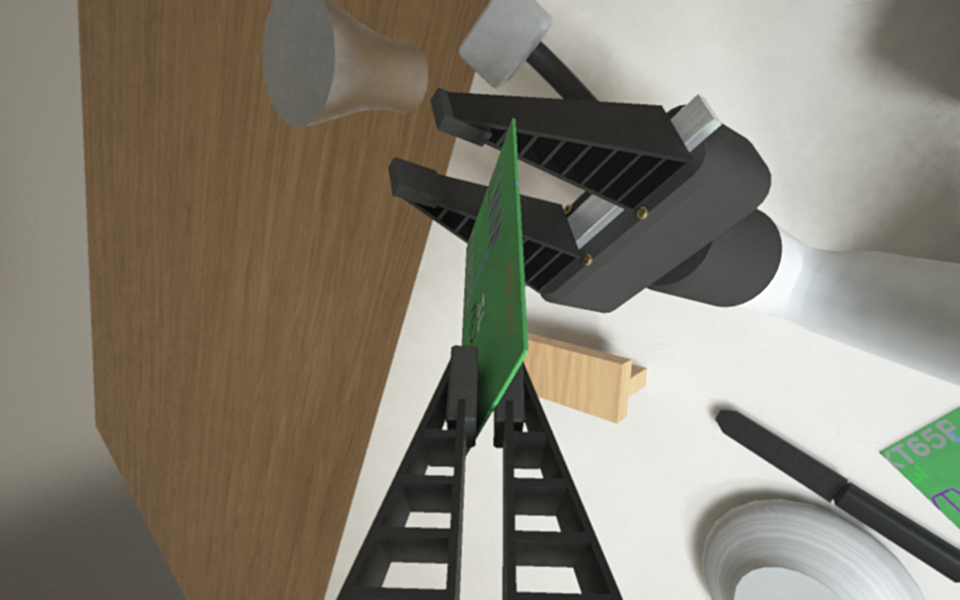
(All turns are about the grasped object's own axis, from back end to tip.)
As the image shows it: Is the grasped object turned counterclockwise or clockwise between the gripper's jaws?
clockwise
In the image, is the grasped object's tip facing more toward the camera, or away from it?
away
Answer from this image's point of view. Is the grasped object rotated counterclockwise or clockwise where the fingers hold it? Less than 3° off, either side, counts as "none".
clockwise
